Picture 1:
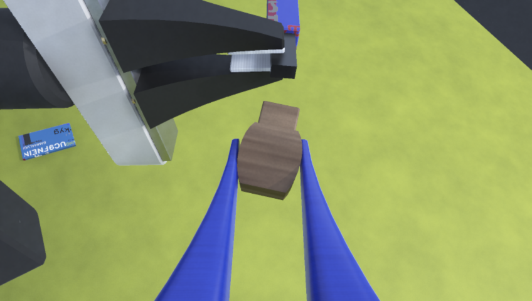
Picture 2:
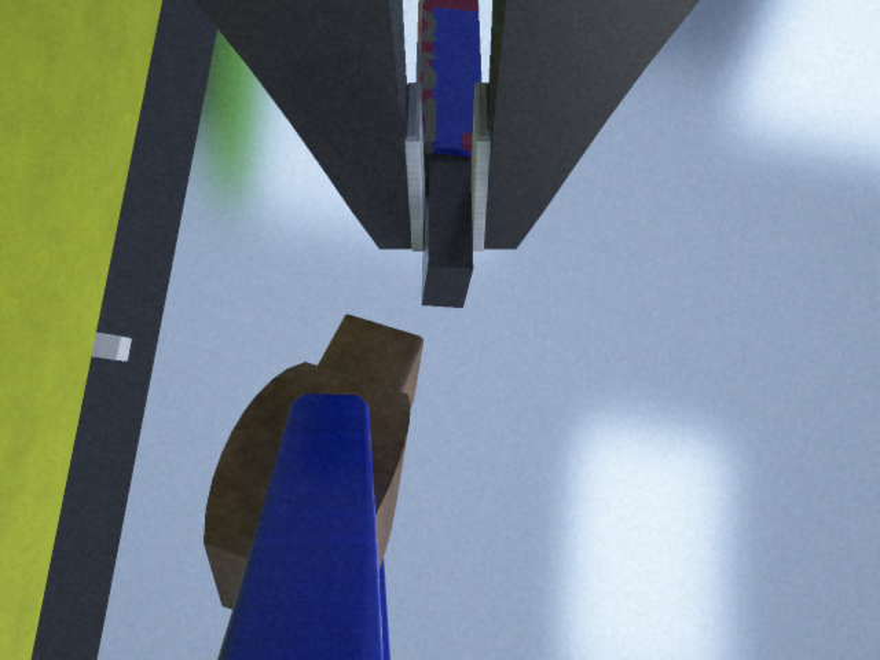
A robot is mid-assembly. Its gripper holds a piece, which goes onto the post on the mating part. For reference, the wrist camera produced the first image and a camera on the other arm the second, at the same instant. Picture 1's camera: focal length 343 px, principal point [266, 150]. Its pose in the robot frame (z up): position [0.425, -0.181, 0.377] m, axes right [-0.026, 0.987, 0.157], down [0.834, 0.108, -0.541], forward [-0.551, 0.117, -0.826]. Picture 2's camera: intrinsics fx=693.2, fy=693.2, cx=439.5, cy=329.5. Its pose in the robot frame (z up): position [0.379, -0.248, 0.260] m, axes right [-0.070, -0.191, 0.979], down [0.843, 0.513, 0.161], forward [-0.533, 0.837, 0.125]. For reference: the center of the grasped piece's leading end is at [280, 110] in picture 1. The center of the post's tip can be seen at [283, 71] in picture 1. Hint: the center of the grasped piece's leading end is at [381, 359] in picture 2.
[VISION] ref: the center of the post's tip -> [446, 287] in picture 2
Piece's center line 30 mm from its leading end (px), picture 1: [266, 175]
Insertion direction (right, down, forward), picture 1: [0.02, -0.80, 0.60]
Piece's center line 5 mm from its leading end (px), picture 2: [369, 384]
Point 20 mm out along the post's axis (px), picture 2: [446, 402]
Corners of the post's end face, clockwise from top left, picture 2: [427, 265], [473, 268], [463, 308], [421, 305]
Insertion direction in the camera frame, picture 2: [0.00, -0.85, 0.52]
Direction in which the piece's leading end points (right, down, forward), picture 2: [0.28, -0.69, 0.67]
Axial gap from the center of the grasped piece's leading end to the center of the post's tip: 0.0137 m
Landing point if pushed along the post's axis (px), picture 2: [385, 283]
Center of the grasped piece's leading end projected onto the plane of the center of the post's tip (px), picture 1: [280, 88]

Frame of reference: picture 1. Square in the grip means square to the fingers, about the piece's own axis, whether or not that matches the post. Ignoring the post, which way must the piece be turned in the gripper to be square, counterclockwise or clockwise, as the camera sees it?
It must be turned counterclockwise in the gripper.

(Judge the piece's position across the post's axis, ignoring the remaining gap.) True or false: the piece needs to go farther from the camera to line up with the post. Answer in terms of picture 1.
False

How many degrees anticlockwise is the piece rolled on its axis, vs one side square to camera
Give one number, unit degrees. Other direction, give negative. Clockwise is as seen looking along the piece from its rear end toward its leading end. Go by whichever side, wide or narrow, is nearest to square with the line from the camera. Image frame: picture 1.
2

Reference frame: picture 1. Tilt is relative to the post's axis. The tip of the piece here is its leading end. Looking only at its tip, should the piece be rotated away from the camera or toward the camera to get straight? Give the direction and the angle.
Away from the camera, 16°

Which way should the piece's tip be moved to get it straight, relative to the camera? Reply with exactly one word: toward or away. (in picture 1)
away

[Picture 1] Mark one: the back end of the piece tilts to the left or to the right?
left

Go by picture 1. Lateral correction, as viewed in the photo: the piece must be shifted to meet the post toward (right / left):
Right

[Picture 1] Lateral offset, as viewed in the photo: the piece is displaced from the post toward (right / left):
Left
